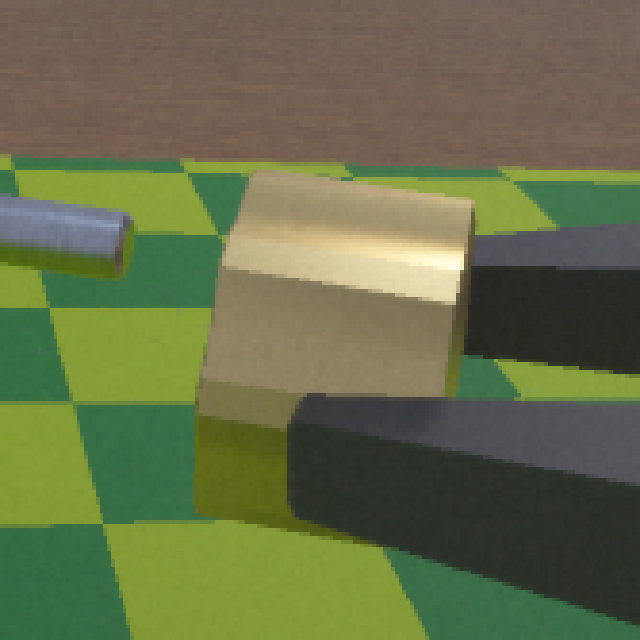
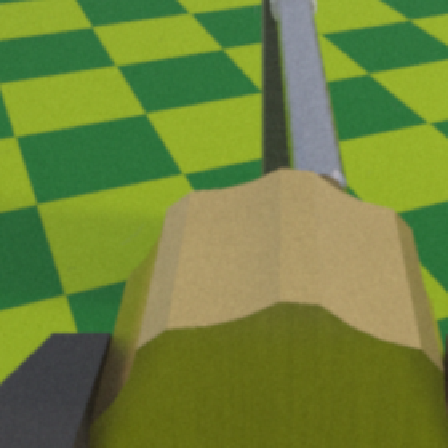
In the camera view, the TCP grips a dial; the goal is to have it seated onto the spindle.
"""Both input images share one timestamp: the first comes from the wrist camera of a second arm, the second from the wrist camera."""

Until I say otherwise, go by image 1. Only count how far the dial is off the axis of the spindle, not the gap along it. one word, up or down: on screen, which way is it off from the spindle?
down
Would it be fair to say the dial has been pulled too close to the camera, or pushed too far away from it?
pulled
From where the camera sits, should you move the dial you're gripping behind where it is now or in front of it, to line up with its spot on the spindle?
Behind
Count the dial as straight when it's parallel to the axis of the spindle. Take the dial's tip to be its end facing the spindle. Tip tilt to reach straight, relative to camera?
2° toward the camera.
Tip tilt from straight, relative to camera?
2° away from the camera.
